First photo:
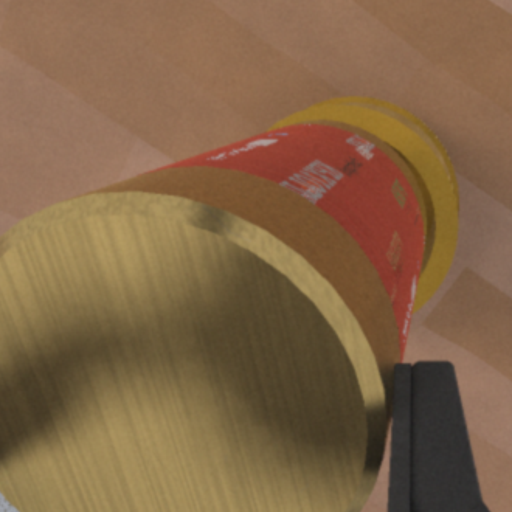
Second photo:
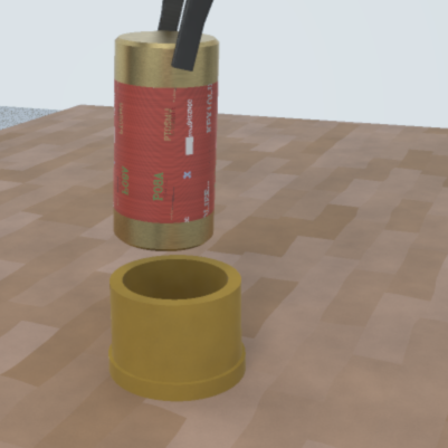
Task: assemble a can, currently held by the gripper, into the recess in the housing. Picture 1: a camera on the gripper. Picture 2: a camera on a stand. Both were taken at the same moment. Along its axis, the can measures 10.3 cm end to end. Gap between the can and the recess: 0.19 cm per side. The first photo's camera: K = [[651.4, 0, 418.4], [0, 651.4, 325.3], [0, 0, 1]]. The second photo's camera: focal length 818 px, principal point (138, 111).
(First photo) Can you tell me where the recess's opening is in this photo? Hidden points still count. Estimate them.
(342, 226)
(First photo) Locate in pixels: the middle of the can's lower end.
(327, 223)
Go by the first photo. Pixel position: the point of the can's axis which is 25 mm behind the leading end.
(307, 247)
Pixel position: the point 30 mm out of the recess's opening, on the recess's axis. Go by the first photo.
(328, 248)
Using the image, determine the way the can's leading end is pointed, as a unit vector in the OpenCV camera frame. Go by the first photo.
[0.06, -0.37, 0.93]
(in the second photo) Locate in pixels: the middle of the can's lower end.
(163, 233)
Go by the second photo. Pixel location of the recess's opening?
(175, 278)
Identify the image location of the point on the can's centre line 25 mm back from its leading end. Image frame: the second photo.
(164, 188)
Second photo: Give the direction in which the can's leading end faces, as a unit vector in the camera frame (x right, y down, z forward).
[-0.01, 0.98, 0.22]
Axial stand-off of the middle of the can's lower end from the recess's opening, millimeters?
25.1 mm
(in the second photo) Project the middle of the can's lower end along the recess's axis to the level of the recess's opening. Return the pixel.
(164, 279)
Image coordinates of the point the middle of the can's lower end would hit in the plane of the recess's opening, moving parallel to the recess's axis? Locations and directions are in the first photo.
(340, 207)
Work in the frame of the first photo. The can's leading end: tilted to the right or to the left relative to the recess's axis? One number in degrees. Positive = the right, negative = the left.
2
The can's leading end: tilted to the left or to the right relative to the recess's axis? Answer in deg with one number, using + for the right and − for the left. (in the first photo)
2
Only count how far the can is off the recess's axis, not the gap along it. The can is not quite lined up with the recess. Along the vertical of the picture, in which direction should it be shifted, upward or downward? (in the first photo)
Downward
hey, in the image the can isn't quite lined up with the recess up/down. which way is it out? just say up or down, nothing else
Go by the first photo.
up
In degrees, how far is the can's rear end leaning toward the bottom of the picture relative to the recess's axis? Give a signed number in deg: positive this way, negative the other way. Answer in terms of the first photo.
2
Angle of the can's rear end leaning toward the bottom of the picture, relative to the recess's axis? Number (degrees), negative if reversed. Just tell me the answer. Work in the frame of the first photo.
2
